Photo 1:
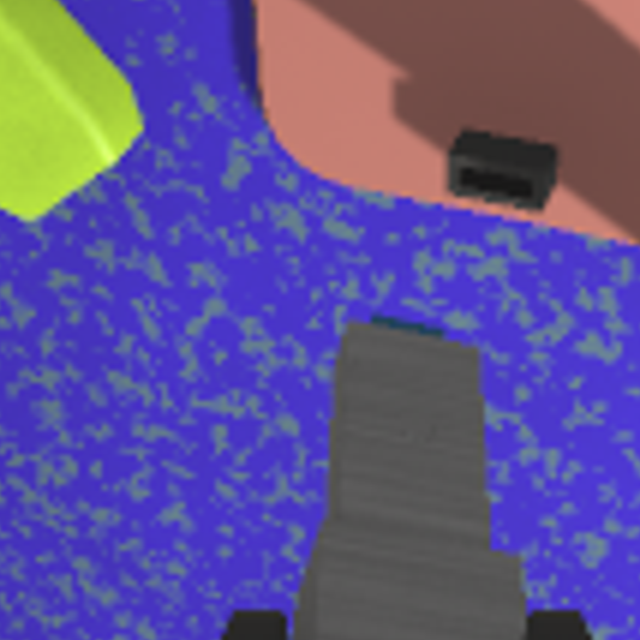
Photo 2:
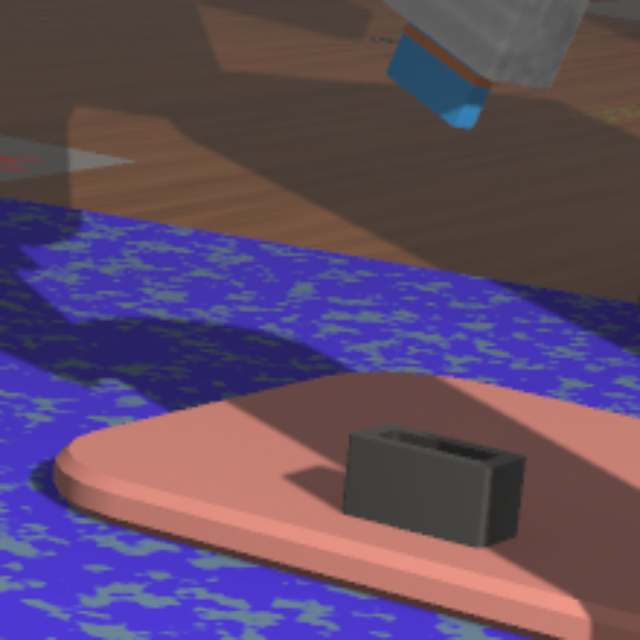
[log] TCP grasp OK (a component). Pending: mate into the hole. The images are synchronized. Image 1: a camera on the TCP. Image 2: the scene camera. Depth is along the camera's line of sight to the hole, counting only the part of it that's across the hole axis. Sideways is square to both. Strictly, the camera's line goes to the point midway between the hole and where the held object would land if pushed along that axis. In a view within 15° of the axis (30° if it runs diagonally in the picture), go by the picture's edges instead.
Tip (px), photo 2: [428, 102]
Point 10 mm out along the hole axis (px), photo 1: [468, 229]
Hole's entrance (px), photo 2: [437, 445]
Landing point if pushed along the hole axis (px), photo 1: [476, 201]
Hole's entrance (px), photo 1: [494, 183]
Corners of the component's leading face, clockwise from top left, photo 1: [371, 313], [445, 328], [440, 341], [367, 325]
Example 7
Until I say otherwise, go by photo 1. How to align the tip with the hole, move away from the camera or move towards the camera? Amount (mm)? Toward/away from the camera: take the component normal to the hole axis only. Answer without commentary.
Towards, 3.7 mm
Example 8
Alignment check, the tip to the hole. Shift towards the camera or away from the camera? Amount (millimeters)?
Towards, 3.7 mm
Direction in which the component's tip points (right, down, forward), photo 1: [0.00, -0.73, 0.69]
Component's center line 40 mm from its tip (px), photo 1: [406, 623]
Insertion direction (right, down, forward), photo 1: [0.33, -0.69, 0.64]
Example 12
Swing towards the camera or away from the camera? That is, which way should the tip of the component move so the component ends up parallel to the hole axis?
Towards
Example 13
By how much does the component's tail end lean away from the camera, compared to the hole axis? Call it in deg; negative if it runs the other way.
-8
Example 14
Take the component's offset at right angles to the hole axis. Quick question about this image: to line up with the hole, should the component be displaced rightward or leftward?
It should be displaced rightward.
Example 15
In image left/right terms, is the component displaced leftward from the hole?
Yes
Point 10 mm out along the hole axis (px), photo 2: [452, 311]
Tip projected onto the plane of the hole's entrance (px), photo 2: [391, 445]
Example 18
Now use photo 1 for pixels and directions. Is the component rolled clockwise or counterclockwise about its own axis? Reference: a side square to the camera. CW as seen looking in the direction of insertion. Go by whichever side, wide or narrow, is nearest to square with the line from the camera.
Clockwise
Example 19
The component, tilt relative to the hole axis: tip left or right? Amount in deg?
Left, 18°
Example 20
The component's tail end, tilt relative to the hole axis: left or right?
Right
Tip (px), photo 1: [406, 327]
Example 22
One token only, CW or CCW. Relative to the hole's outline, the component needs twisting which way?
CCW
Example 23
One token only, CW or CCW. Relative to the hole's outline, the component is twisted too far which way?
CW
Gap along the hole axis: 24.9 mm
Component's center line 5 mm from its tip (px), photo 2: [456, 37]
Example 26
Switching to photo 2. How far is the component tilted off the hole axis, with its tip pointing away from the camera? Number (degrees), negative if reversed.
9
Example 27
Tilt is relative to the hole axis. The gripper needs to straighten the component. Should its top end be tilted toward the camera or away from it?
away
